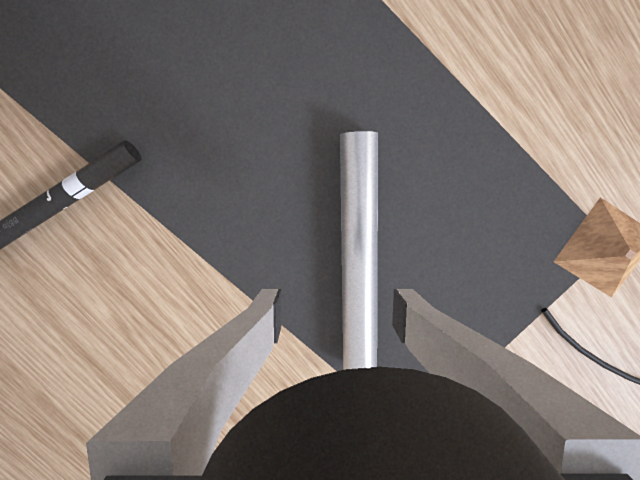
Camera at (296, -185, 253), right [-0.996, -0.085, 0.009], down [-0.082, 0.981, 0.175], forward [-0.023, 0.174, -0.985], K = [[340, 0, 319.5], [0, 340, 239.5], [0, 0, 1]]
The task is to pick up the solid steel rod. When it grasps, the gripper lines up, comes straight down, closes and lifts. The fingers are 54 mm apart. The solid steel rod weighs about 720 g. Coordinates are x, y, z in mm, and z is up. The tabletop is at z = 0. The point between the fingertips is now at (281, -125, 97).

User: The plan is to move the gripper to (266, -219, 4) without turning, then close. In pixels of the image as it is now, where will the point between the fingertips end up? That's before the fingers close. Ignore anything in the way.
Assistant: (363, 133)

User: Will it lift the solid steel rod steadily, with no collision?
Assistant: No

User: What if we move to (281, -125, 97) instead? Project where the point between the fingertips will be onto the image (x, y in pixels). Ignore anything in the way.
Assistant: (337, 307)

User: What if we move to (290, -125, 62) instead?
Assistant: (318, 284)

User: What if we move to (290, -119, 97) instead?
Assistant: (317, 316)

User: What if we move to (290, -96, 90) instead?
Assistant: (313, 354)

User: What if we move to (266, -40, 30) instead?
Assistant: (341, 385)

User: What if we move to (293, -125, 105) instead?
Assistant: (313, 312)

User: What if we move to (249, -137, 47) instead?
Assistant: (385, 263)
